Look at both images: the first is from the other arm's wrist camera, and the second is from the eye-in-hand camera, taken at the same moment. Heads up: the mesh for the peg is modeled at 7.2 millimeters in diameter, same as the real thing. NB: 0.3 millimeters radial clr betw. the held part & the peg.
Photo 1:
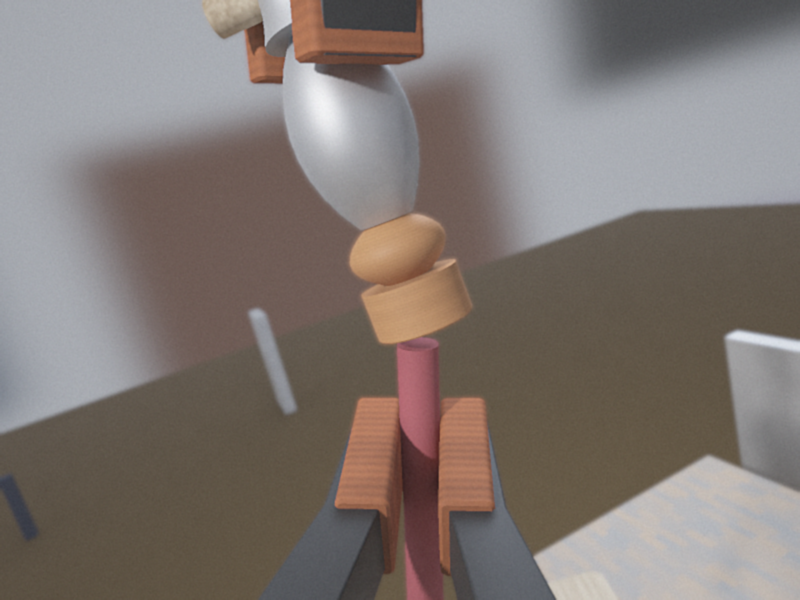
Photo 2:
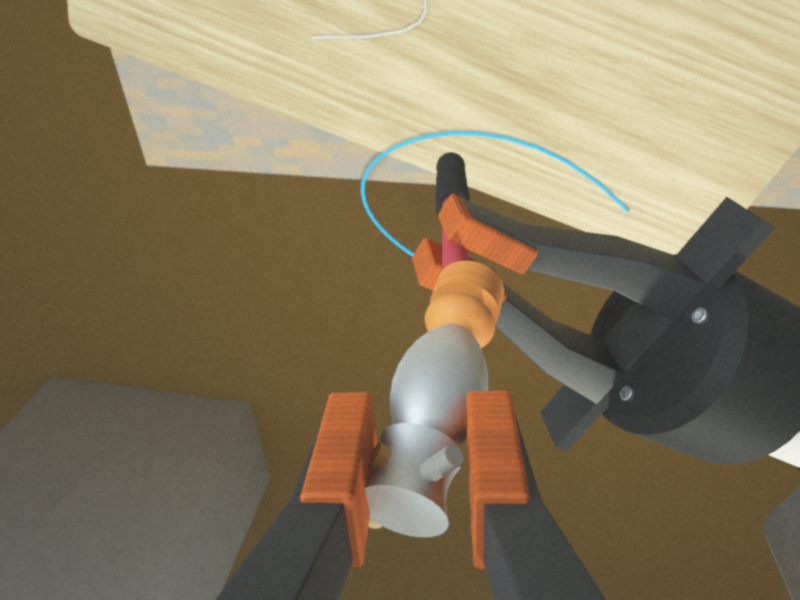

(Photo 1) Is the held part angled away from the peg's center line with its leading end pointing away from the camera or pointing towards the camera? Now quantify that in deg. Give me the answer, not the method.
towards, 5 deg

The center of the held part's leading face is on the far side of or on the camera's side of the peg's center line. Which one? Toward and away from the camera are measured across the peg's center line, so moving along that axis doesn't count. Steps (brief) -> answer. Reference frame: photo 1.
Photo 1: leading end at [425, 323], peg at [417, 344]
Photo 2: leading end at [470, 286], peg at [456, 279]
Let g be the gap along the axis, d the offset away from photo 1's camera, and s the offset to the right in photo 1
s ≈ 1.5 mm
In photo 1 it looks 3.2 mm out along the axis: 0.94 g + 0.34 d = 3.2
In photo 2 it looks 3.2 mm across the axis (right is positive): -0.86 d + 0.52 s = 3.2
Solving: g = 4.4 mm, d = -2.8 mm
Answer: camera's side

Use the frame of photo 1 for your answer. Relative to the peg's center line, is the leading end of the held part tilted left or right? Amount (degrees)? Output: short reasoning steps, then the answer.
Leading end at [425, 323]
30 mm back along its center line: [359, 147]
If it were straight, that would be at [420, 133]
The difference has a component of 63.1 px left
At about 6.53 px/mm, that's 63.1 / 6.53 = 9.7 mm
Its rear end leans asin(9.7 / 30) = 19° that way, so its leading end points right
Answer: right, 19 deg
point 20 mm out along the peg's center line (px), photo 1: [414, 227]
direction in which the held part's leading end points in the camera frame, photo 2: [0.28, -0.65, 0.71]
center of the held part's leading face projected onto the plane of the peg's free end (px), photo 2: [469, 279]
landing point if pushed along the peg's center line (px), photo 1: [426, 349]
